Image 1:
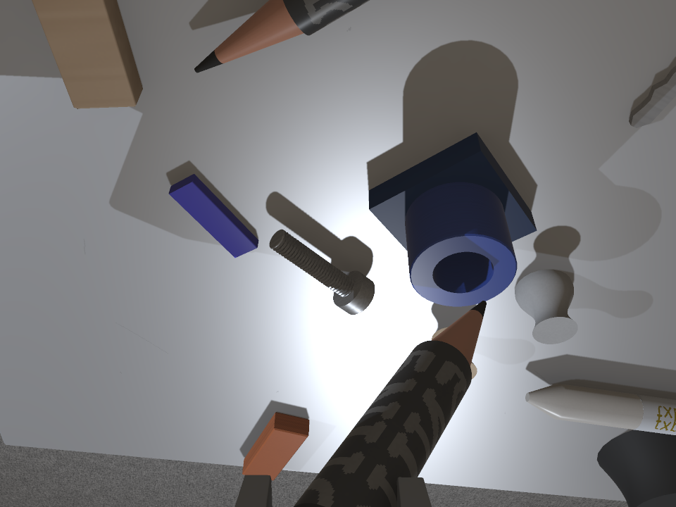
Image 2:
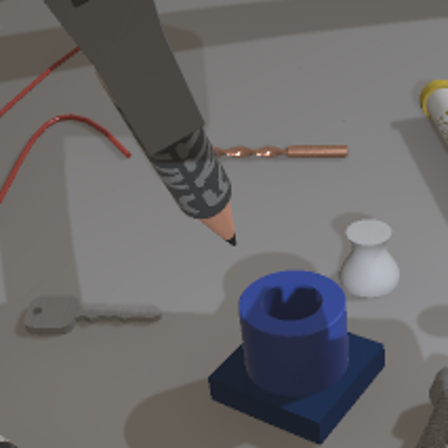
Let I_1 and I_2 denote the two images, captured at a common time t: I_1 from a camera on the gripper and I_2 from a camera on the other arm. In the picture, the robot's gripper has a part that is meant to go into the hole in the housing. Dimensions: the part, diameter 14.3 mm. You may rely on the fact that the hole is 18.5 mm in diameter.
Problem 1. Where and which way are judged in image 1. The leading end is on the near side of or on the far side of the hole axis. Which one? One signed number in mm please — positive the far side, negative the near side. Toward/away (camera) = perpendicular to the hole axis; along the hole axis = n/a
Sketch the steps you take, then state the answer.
Image 1: leading end at (483,303), hole at (463,273)
Image 2: leading end at (234,244), hole at (291,301)
Let g be the gap along the axis, d the offset away from image 1's camera, and s the offset to the right in image 1
s ≈ 4.2 mm
In image 1 it looks 8.5 mm out along the axis: 0.74 g + 0.67 d - 0.01 s = 8.5
In image 2 it looks -14.9 mm across the axis (right is positive): 0.84 d - 0.55 s = -14.9
Solving: g = 25.1 mm, d = -15.0 mm
Answer: -15.0
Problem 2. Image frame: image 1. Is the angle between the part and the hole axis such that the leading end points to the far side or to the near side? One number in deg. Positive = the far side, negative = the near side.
+27
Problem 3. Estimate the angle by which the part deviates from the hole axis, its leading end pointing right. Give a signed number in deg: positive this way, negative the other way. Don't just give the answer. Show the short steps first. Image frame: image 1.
Leading end at (483,303)
50 mm back along its center line: (411,412)
If it were straight, that would be at (519,489)
The difference has a component of 91.0 px left
At about 5.01 px/mm, that's 91.0 / 5.01 = 18.2 mm
Its tail end leans asin(18.2 / 50) = 21° that way, so its leading end points right
Answer: +21
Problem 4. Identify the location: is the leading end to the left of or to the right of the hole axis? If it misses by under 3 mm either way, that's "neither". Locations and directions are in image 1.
Right
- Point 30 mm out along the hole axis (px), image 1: (476,354)
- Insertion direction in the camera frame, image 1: [0.01, -0.71, 0.70]
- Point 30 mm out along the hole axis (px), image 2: (285,216)
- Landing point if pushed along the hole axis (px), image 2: (242,314)
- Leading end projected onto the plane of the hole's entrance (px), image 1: (471,236)
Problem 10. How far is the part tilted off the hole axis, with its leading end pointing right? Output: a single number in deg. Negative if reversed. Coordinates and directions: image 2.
+10
